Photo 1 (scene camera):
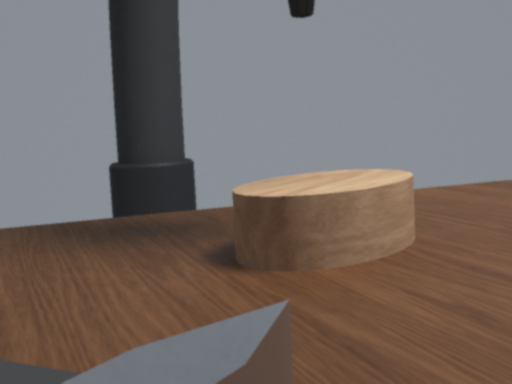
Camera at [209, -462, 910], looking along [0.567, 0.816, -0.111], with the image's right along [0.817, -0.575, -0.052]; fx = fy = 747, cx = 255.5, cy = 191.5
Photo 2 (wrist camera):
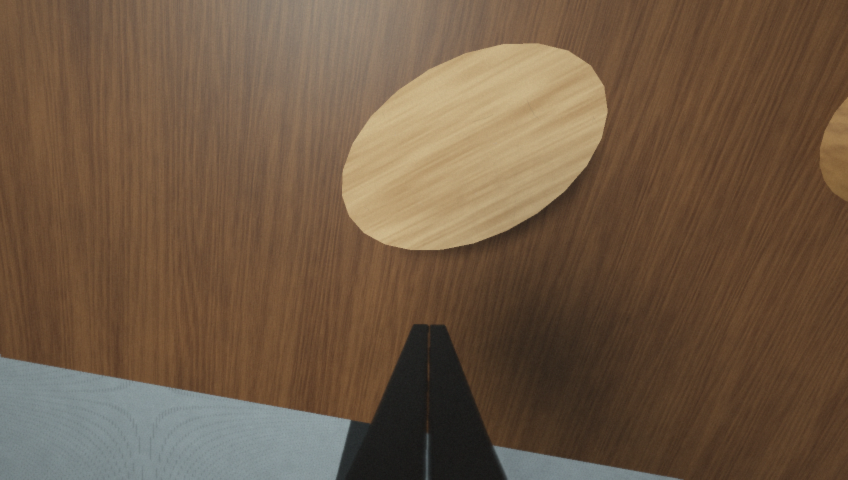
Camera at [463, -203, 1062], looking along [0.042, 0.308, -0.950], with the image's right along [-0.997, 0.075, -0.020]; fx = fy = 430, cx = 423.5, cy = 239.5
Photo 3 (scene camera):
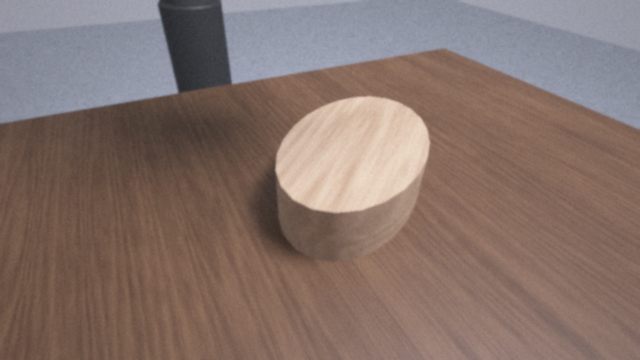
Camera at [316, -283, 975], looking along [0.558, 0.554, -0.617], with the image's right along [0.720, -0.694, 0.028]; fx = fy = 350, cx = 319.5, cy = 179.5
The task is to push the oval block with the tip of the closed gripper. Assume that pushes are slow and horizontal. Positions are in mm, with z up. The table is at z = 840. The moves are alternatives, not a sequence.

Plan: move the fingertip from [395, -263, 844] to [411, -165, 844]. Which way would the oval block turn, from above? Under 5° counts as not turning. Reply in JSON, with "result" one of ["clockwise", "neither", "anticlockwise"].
{"result": "clockwise"}

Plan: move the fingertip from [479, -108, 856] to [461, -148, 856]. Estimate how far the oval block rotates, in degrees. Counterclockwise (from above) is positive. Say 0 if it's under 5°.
0

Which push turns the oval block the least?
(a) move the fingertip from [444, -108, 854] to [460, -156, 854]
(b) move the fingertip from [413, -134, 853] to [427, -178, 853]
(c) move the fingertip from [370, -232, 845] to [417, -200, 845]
(c)

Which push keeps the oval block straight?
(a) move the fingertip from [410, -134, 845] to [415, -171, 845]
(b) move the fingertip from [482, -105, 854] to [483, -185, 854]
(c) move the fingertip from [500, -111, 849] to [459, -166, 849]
(c)
